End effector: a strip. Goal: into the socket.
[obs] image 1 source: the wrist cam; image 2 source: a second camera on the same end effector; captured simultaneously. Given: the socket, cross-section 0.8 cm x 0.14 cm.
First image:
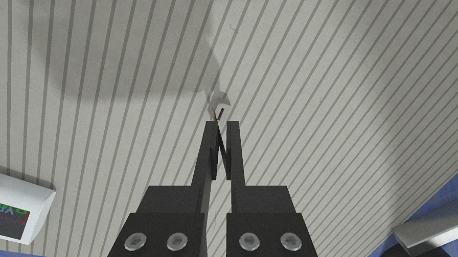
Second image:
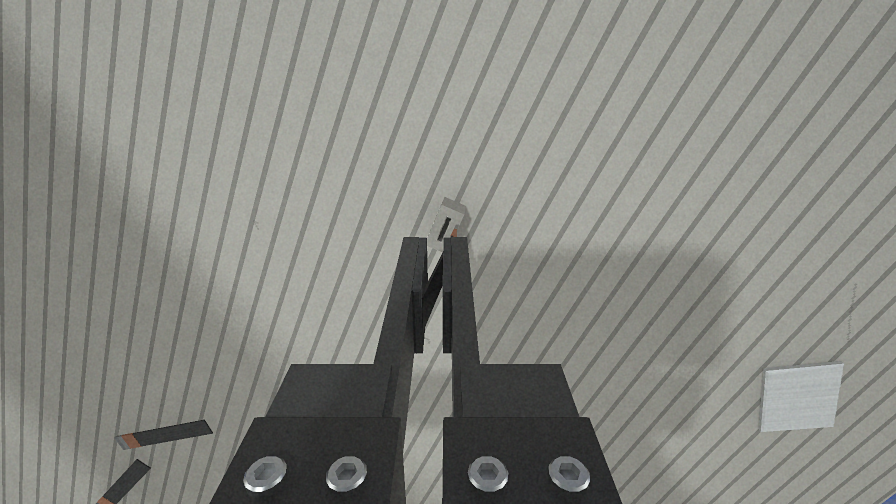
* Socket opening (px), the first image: (220, 114)
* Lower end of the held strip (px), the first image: (213, 114)
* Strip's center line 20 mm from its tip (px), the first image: (217, 131)
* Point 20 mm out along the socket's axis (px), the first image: (223, 130)
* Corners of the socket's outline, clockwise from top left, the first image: (222, 108), (224, 108), (219, 120), (217, 120)
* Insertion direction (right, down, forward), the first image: [-0.10, -0.46, 0.88]
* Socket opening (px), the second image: (444, 229)
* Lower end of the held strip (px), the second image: (457, 236)
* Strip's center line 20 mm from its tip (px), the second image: (445, 262)
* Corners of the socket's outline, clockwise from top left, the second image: (446, 217), (451, 219), (441, 242), (436, 240)
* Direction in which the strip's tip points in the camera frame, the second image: [0.17, -0.35, 0.92]
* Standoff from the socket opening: 1.9 mm
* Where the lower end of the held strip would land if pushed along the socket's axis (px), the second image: (457, 234)
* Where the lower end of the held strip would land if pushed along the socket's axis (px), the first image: (213, 112)

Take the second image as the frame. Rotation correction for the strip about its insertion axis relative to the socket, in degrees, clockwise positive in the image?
+22.3

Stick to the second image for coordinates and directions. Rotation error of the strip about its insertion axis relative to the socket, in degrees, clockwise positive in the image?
-22.3

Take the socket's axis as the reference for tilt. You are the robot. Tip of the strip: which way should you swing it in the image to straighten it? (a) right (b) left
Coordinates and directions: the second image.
b

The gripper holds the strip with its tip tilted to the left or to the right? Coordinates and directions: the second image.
The tip is tilted to the right.

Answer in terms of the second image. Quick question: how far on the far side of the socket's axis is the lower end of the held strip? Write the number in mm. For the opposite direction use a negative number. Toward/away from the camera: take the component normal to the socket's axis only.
0.3

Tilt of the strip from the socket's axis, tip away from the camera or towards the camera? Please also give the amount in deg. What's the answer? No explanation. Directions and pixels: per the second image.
0.9 degrees away

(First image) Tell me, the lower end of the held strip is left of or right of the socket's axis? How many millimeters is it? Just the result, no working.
4.1 mm left

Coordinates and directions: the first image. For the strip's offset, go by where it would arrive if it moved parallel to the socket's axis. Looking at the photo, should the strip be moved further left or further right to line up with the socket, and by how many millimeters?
Further right, 4.1 mm
